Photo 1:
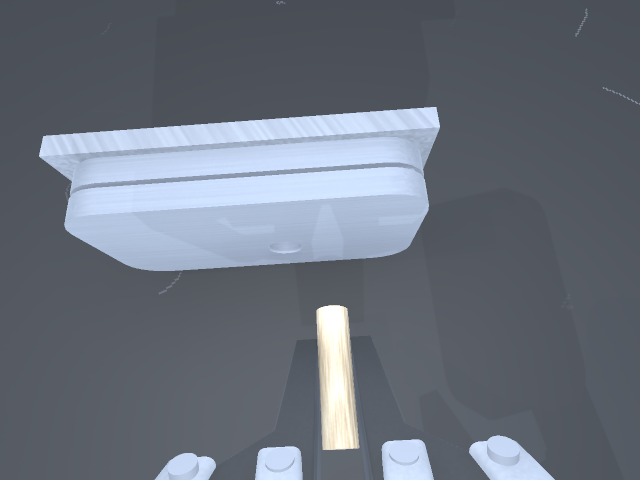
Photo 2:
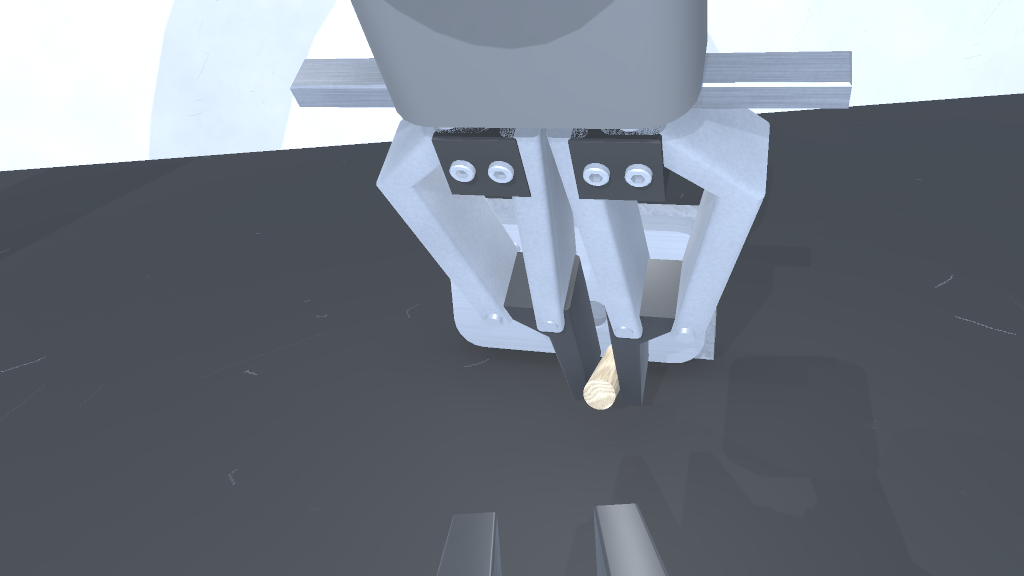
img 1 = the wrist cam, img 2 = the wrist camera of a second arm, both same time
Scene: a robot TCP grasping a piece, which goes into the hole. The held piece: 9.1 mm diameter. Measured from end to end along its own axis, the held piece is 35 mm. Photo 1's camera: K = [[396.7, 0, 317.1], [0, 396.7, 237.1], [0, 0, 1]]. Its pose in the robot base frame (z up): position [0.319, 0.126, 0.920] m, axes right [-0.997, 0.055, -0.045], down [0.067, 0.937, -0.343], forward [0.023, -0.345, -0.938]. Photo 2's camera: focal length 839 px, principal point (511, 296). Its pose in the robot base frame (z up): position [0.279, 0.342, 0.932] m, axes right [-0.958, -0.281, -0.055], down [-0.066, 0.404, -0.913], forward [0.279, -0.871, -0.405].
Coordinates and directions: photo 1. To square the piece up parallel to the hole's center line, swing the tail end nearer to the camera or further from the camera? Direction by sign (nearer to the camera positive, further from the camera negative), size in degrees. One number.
-9

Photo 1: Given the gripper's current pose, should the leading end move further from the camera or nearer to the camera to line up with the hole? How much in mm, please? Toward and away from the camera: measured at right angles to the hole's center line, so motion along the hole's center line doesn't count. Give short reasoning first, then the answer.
Photo 1: leading end at (331, 310), hole at (285, 247)
Photo 2: leading end at (620, 354), hole at (593, 314)
Let g be the gap along the axis, d the offset away from photo 1's camera, and s the offset to the right in photo 1
s ≈ 12.6 mm
In photo 1 it looks 18.6 mm out along the axis: 0.95 g + 0.32 d - 0.02 s = 18.6
In photo 2 it looks 7.9 mm out along the axis: 0.47 g + 0.83 d - 0.3 s = 7.9
Solving: g = 18.7 mm, d = 3.5 mm
Answer: nearer, 3.5 mm

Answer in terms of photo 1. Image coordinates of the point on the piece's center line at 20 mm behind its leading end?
(336, 383)

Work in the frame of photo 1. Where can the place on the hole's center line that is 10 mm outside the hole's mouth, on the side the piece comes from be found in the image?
(286, 280)

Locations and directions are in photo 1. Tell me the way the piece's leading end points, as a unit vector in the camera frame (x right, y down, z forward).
[-0.04, -0.87, 0.49]

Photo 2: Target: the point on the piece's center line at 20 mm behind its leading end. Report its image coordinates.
(609, 376)

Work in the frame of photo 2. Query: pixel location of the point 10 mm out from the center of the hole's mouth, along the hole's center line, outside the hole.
(587, 327)

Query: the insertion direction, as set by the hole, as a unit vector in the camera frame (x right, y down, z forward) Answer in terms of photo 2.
[0.28, -0.40, 0.87]

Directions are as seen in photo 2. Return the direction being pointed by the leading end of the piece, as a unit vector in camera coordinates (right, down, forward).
[0.29, -0.25, 0.92]

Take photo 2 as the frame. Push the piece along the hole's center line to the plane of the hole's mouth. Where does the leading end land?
(629, 329)

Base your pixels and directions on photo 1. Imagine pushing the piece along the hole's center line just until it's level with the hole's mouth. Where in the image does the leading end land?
(327, 249)
